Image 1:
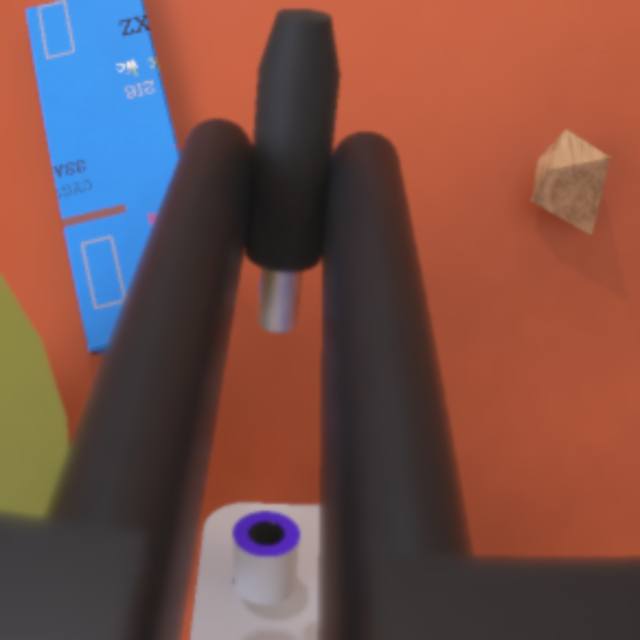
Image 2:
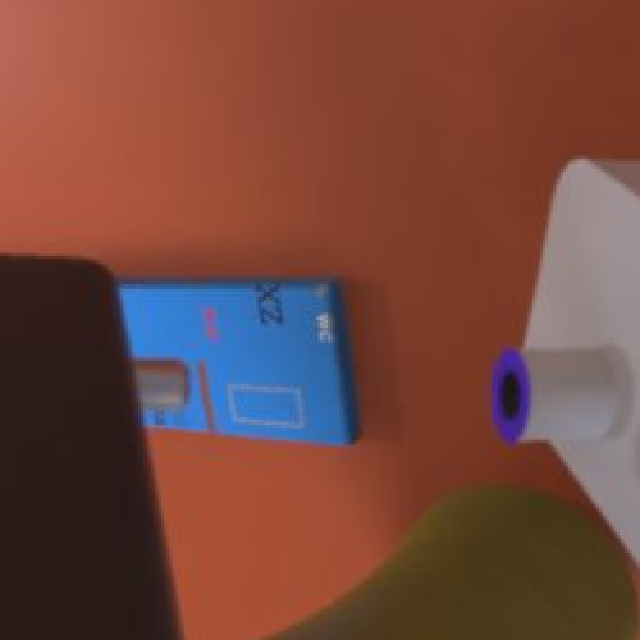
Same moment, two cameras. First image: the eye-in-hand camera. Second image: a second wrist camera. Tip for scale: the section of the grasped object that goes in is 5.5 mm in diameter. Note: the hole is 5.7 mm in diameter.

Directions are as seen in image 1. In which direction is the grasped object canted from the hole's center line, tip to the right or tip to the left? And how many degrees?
2° left
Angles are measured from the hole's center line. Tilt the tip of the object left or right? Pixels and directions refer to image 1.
Right
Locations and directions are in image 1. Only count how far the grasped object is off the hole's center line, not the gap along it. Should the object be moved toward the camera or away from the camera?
toward the camera
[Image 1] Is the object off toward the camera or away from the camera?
away from the camera
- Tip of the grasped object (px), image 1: [277, 326]
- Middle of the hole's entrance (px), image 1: [266, 533]
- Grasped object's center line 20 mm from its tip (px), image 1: [288, 191]
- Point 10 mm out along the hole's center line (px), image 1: [268, 485]
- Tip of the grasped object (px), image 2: [187, 385]
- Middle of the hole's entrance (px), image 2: [510, 395]
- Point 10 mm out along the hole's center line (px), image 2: [428, 397]
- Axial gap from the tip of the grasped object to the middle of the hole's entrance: 36.2 mm
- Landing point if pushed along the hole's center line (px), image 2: [501, 381]
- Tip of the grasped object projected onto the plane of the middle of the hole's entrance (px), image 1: [268, 521]
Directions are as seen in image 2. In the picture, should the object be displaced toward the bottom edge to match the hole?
Yes
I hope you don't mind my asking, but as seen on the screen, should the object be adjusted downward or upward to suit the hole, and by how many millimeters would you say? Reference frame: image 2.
Downward, 1.6 mm
